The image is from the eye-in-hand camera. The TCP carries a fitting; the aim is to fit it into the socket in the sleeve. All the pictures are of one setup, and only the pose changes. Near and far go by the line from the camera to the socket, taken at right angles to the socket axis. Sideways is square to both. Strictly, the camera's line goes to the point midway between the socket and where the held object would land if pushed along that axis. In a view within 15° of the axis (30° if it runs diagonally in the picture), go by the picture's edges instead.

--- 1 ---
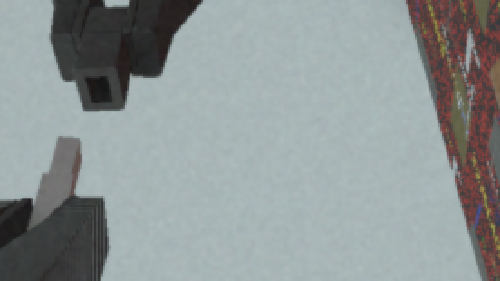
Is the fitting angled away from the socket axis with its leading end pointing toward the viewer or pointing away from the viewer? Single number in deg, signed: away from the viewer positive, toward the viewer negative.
0
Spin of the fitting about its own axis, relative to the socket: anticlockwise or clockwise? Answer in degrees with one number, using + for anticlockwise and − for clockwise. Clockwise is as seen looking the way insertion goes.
-9
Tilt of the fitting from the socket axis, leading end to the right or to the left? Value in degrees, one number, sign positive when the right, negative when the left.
0

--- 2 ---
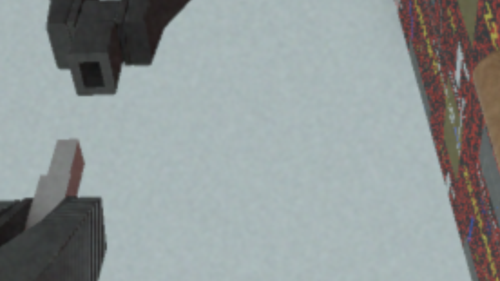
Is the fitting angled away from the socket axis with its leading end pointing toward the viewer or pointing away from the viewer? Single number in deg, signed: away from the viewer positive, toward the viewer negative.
0
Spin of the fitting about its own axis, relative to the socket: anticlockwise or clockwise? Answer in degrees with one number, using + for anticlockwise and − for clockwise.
0
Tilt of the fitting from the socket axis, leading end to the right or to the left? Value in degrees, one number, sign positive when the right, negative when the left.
0

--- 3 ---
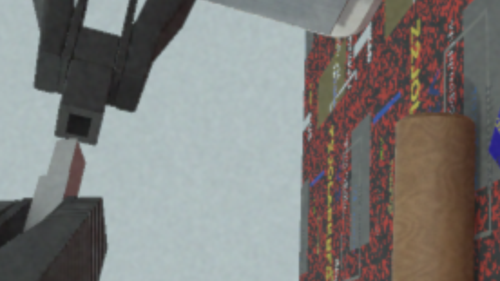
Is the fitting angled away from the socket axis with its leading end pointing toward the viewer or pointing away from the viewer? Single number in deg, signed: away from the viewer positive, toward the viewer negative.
12
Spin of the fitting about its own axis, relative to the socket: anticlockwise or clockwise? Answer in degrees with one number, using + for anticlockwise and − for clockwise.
25

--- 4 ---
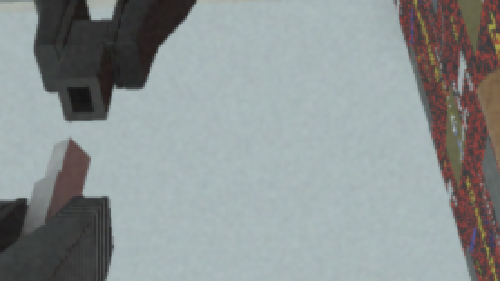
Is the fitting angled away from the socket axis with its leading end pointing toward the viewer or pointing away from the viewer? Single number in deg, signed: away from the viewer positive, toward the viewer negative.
0
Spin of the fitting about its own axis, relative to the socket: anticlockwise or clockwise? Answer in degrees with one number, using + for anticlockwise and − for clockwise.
28
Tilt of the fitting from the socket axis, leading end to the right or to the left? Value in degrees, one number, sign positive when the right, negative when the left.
0

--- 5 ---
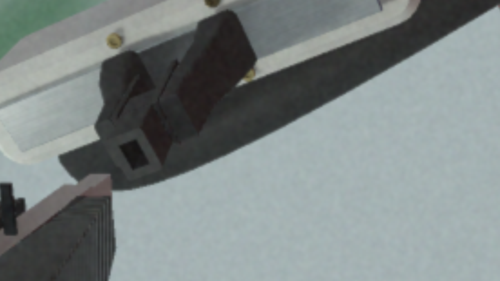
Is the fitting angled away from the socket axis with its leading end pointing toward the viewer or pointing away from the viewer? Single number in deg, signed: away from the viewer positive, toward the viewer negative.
10
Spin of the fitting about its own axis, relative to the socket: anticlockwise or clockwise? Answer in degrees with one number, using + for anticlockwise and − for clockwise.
-22
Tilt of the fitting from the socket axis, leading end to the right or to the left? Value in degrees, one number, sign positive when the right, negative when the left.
11

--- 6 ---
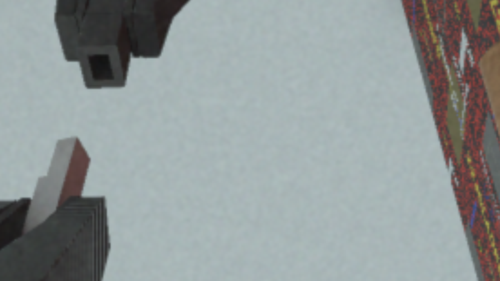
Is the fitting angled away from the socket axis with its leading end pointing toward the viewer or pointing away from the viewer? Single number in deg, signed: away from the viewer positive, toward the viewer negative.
-1
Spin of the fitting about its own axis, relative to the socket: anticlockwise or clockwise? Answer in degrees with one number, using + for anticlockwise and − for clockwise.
13
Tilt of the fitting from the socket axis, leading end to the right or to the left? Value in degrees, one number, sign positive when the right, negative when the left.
1

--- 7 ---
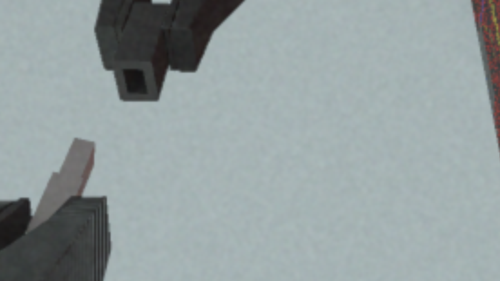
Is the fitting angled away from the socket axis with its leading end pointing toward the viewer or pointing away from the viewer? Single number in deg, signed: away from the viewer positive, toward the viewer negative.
2
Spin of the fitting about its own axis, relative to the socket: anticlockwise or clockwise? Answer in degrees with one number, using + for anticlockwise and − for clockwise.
-14
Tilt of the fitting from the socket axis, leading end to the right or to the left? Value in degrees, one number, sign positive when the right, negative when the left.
2

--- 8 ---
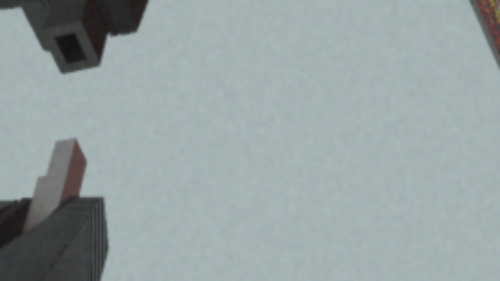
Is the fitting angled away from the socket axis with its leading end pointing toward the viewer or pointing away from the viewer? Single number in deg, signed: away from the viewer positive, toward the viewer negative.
0
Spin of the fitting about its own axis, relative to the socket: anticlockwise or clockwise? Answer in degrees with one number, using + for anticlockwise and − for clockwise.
-2
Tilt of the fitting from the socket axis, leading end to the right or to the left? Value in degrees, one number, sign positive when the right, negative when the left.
0
